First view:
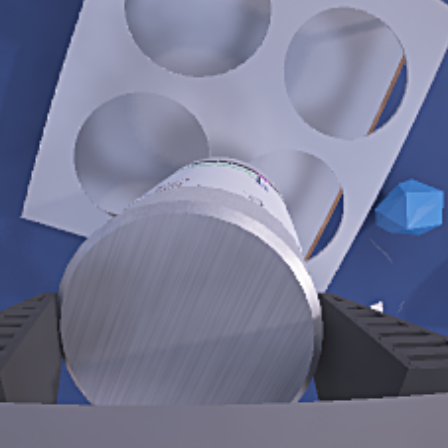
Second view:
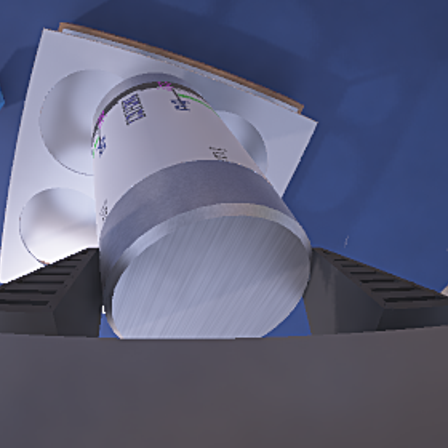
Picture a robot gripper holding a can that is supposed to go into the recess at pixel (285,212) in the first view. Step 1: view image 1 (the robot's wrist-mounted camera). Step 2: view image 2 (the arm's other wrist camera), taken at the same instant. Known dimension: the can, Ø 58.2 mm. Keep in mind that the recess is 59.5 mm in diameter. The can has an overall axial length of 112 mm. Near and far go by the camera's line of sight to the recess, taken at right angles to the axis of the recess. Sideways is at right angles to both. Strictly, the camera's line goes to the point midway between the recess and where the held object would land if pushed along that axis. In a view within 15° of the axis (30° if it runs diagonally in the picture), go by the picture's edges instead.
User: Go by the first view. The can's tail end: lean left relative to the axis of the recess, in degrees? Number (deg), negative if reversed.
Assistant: 5
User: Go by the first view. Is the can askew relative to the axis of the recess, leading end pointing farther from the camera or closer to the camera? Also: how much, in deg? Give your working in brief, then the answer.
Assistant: Leading end at [219, 225]
50 mm back along its center line: [209, 258]
If it were straight, that would be at [238, 284]
The difference has a component of 33.1 px closer to the camera
At about 2.69 px/mm, that's 33.1 / 2.69 = 12.3 mm
Its tail end leans asin(12.3 / 50) = 14° that way, so its leading end points farther from the camera
Answer: farther, 14 degrees
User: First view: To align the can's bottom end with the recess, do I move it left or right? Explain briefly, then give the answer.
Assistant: Leading end at [219, 225], recess at [285, 212]
Gap along the axis ≈ 17.0 mm
Pushed straight in, it lands at [215, 211]
Its miss has a component of 62.2 px left
Scale that way ≈ 2.17 px/mm
Offset = 62.2 / 2.17 = 28.7 mm
Answer: right
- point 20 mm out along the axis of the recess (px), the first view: [296, 229]
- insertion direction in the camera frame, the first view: [0.00, -0.53, 0.85]
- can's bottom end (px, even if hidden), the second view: [151, 128]
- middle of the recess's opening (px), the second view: [92, 124]
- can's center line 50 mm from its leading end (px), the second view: [170, 179]
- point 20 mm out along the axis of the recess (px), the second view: [84, 133]
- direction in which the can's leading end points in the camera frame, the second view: [-0.20, -0.65, 0.73]
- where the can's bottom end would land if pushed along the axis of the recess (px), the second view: [153, 121]
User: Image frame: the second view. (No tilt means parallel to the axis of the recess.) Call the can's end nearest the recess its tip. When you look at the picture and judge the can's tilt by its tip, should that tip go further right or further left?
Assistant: The tip should go further right.
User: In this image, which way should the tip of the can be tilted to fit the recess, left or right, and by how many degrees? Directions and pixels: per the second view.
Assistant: Right, 11 degrees
